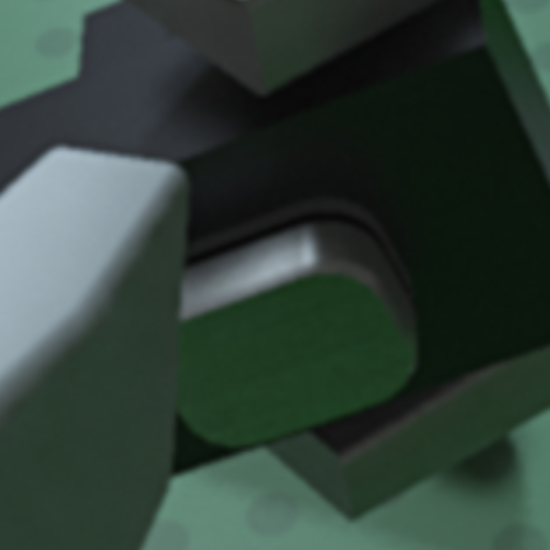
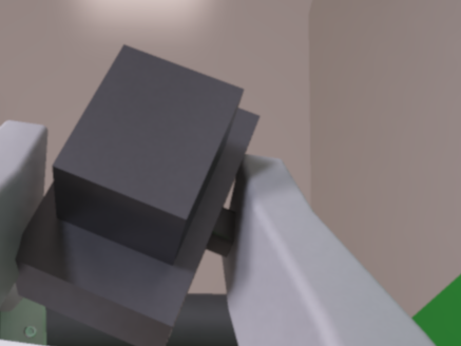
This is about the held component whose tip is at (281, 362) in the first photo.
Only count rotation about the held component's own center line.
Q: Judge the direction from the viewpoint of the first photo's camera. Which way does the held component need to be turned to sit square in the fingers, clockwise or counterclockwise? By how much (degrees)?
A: clockwise, 16°
